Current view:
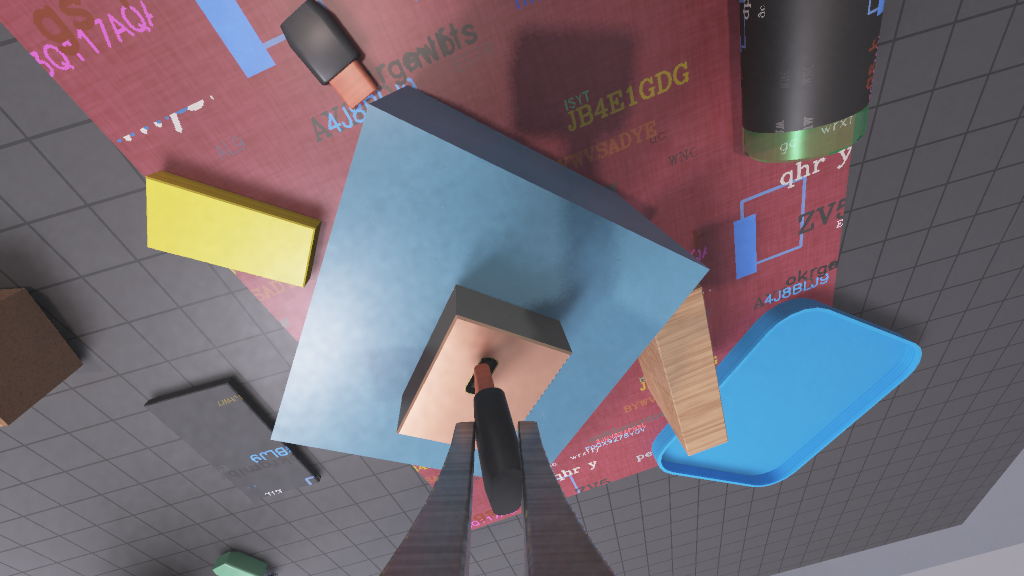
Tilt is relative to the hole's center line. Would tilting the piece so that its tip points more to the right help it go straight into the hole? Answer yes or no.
yes
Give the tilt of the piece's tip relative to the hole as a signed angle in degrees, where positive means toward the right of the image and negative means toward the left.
-5.7°
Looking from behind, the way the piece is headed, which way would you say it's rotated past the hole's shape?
Counterclockwise.
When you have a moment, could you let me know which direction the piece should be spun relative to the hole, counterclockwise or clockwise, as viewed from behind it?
Clockwise
